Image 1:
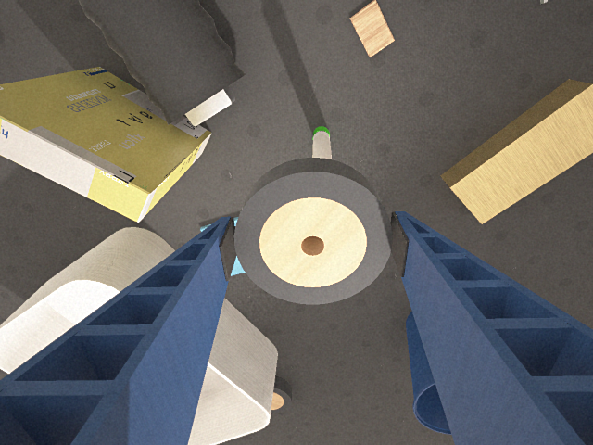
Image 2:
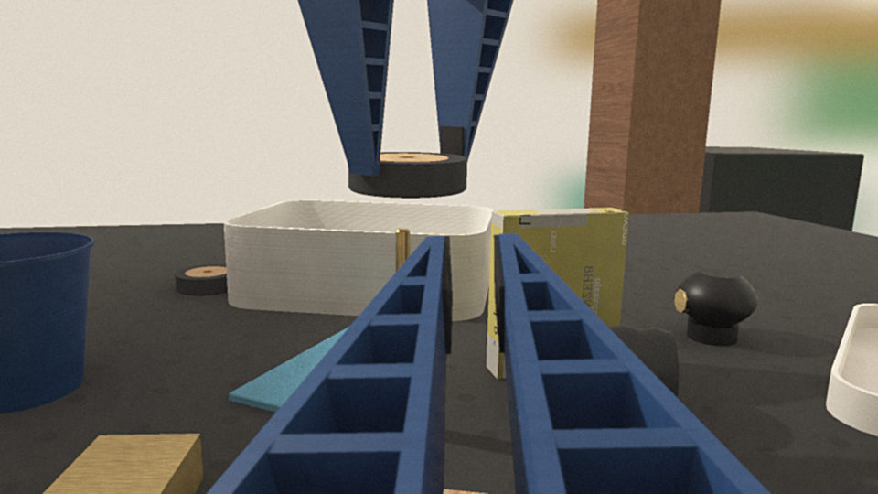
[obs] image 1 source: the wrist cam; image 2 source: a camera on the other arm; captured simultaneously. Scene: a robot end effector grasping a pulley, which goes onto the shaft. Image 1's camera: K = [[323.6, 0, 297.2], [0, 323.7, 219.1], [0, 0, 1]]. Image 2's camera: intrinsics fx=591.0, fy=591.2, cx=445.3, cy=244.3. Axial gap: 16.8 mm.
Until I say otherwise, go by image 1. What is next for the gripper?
Shift the pulley 4.2 mm right and 1.2 mm closer to the camera. Then guide it straight on.
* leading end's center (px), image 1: (312, 225)
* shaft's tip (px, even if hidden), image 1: (323, 200)
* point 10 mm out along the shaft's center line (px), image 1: (323, 212)
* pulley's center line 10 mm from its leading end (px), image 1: (312, 240)
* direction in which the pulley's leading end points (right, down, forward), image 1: [0.02, -0.49, 0.87]
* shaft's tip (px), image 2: (402, 228)
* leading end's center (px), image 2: (407, 188)
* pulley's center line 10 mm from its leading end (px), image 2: (407, 165)
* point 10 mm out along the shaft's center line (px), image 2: (402, 205)
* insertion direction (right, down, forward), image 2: [-0.02, 0.98, 0.20]
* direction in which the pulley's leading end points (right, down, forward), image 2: [-0.02, 0.97, 0.24]
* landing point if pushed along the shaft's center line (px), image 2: (407, 227)
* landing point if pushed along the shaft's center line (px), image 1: (312, 203)
